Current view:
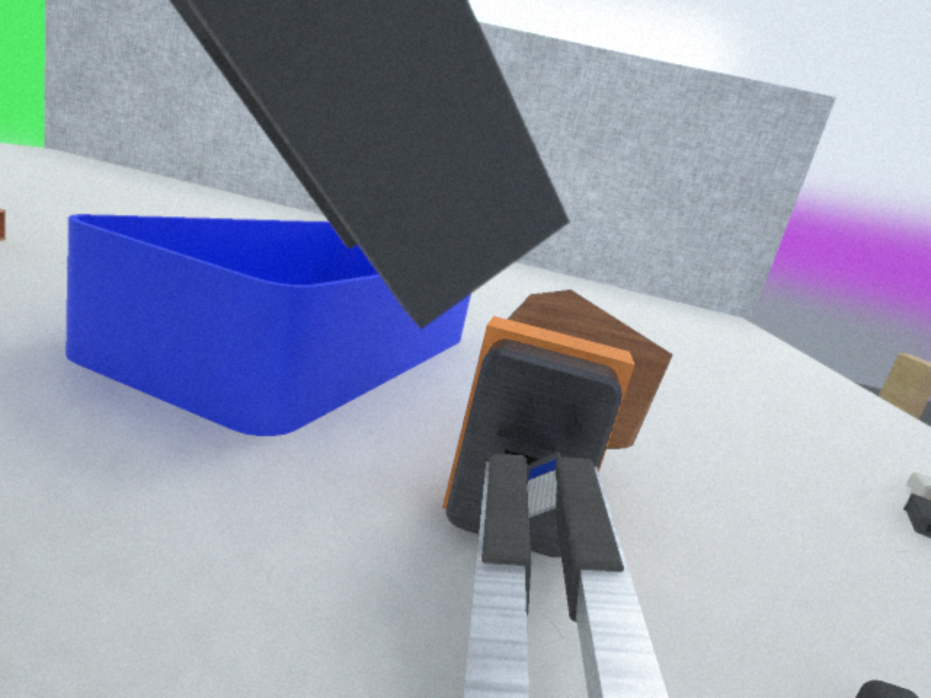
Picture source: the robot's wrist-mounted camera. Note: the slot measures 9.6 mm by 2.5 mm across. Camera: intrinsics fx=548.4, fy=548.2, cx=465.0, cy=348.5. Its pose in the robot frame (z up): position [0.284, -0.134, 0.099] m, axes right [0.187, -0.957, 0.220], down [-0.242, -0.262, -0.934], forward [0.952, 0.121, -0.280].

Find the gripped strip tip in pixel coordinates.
[546, 459]
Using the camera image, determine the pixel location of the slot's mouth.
[520, 458]
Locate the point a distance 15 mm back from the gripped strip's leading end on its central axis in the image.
[542, 485]
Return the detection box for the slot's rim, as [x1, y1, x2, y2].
[502, 449, 539, 468]
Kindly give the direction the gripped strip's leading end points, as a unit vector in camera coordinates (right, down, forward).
[0.20, -0.23, 0.95]
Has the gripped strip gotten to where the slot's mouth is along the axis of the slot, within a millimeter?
Yes
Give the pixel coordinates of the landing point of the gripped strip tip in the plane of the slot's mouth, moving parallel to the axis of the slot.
[546, 458]
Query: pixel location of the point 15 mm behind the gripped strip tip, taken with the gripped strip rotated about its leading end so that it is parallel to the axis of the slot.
[543, 486]
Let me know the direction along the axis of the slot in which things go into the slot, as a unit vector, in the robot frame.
[1.00, 0.00, 0.00]
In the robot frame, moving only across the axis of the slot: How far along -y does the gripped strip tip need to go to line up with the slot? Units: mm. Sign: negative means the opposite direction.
-6.5
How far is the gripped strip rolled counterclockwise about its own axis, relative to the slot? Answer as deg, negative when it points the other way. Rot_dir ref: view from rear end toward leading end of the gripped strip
41
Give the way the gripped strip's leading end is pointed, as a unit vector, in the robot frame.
[1.00, -0.02, -0.01]
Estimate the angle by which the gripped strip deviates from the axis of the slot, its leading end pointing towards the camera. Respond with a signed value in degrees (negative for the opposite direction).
-1
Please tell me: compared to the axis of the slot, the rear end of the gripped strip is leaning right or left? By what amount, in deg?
1 degree left
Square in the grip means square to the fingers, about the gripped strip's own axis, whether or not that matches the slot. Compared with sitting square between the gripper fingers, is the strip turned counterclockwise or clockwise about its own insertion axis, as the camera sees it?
Counterclockwise
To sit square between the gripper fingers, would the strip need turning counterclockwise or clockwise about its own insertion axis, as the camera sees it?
Clockwise
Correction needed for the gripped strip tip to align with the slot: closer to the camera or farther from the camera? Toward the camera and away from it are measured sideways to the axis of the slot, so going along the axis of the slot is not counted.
Farther
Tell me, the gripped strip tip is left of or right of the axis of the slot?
Right
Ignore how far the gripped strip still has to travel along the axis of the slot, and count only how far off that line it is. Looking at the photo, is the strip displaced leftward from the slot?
No
